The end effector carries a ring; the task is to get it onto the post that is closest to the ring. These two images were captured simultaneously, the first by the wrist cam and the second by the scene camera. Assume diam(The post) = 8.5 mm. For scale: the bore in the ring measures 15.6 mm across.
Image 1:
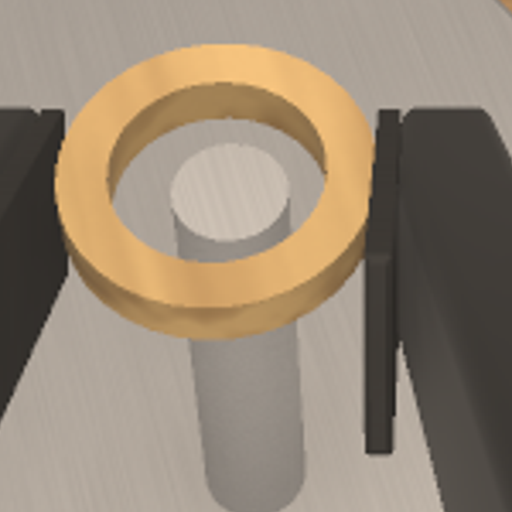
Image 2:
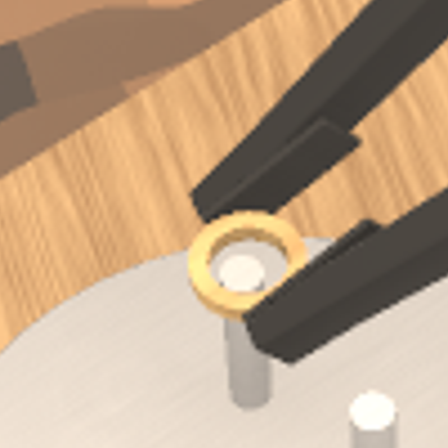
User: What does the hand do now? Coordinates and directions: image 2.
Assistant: It's lined up and straight, so slide it straight on.
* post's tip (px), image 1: (229, 191)
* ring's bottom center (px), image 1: (220, 205)
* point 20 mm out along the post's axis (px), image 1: (213, 16)
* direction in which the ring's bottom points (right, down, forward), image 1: [-0.01, 0.68, 0.73]
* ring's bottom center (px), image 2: (248, 273)
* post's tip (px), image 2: (241, 273)
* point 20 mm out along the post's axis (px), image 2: (236, 211)
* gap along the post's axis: 0.2 mm
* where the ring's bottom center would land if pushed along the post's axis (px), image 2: (249, 274)
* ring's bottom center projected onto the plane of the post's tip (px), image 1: (220, 206)
